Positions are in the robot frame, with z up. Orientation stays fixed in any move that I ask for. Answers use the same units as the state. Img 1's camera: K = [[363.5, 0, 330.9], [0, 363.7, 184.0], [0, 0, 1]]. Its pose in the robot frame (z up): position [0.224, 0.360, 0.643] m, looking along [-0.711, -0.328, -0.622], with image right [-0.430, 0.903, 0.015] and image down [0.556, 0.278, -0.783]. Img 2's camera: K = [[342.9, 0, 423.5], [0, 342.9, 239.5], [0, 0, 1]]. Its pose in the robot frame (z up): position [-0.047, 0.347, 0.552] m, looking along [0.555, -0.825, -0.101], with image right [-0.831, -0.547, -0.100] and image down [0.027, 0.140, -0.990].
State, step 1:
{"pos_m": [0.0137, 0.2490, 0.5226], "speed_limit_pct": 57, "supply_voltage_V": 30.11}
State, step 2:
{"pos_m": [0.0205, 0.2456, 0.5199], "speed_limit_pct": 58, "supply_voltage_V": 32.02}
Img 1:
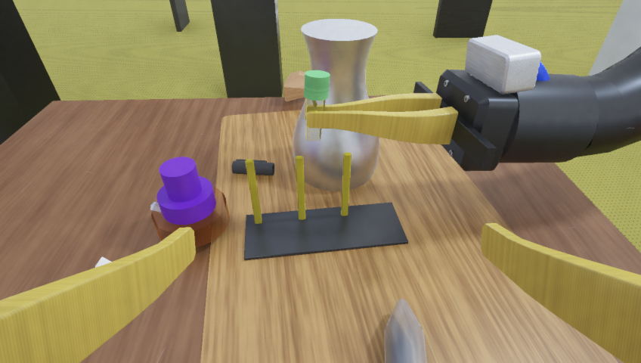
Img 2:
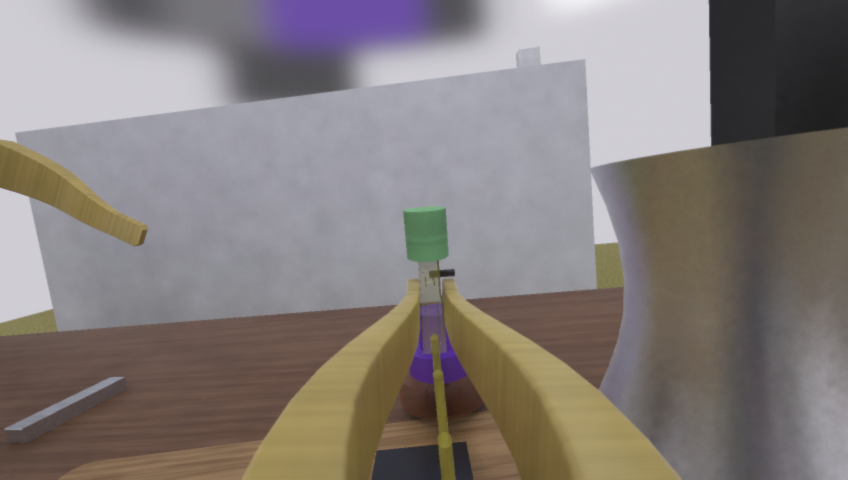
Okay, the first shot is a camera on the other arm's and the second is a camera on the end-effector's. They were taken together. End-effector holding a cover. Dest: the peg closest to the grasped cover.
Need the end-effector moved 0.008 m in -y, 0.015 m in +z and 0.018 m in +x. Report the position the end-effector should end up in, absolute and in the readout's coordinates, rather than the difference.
[0.0385, 0.2376, 0.5349]
